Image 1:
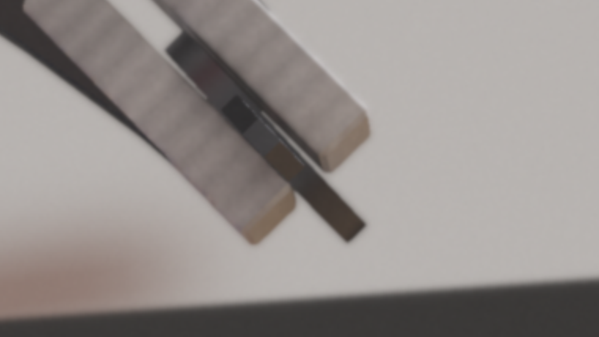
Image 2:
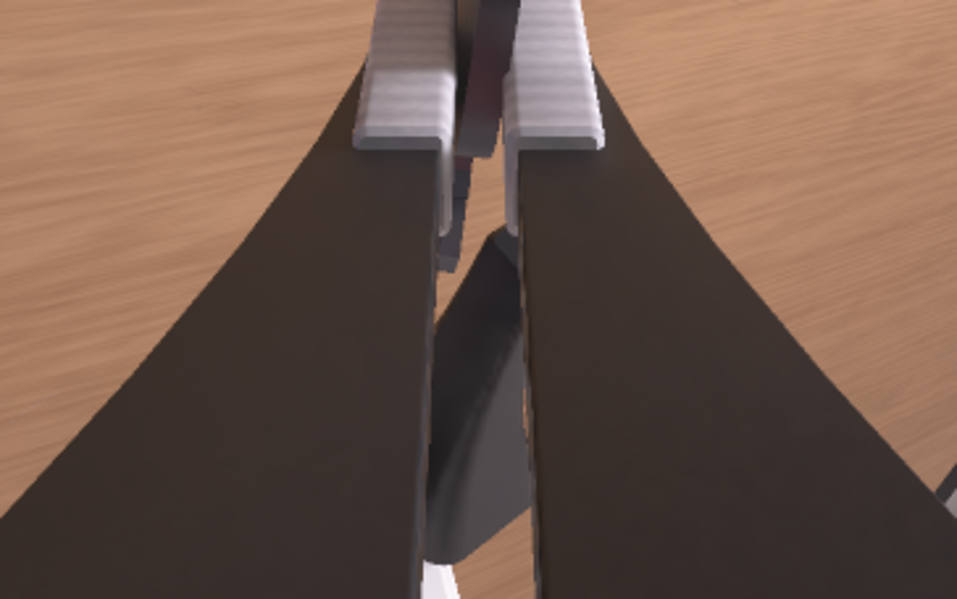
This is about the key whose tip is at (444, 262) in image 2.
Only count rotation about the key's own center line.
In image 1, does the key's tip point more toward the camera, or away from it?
toward
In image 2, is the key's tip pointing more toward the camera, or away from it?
away
